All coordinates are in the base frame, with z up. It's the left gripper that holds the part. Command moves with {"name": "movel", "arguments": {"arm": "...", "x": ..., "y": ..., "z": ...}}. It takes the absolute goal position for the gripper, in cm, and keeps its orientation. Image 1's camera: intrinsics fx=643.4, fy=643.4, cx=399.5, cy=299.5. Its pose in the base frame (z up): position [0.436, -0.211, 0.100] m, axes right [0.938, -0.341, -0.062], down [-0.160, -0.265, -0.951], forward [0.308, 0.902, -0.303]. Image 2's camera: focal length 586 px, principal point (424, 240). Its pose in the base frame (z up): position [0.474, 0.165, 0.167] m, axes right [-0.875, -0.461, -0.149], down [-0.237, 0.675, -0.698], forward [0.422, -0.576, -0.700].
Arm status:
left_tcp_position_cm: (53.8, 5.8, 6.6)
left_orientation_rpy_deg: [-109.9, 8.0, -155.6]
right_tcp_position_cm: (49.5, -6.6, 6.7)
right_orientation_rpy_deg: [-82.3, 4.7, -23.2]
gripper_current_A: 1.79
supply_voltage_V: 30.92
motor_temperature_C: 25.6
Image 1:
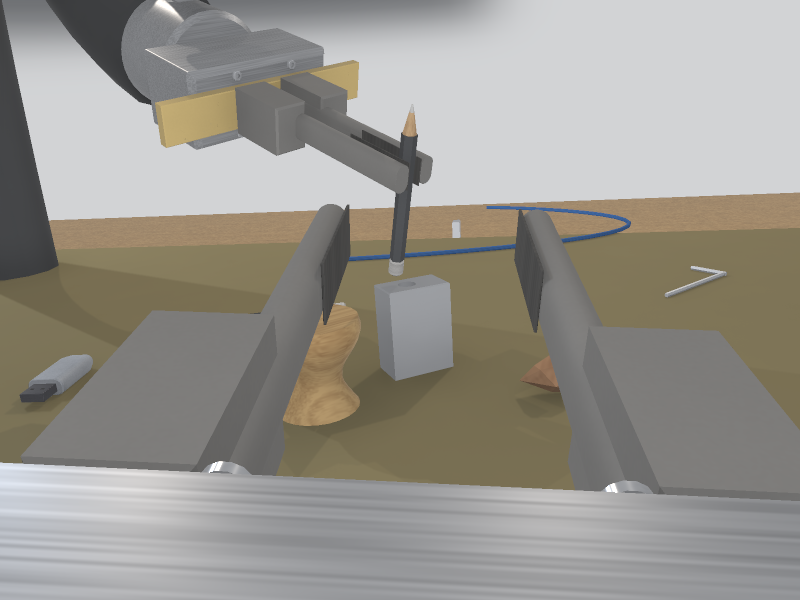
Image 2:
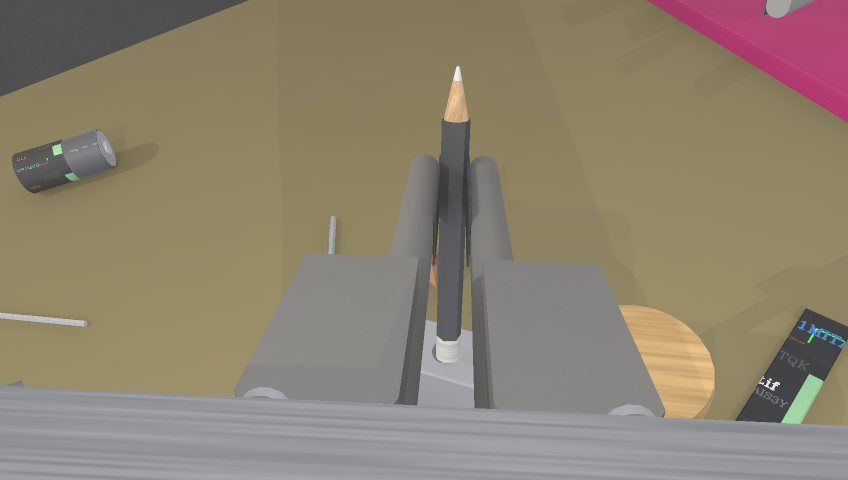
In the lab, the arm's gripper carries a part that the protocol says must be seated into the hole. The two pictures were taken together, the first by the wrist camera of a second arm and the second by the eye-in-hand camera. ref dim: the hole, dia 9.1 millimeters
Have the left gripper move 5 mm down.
{"name": "movel", "arguments": {"arm": "left", "x": 53.8, "y": 5.8, "z": 6.1}}

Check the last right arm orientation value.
[-82.3, 4.7, -23.2]

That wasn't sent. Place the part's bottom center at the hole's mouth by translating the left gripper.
{"name": "movel", "arguments": {"arm": "left", "x": 54.2, "y": 5.3, "z": 6.1}}
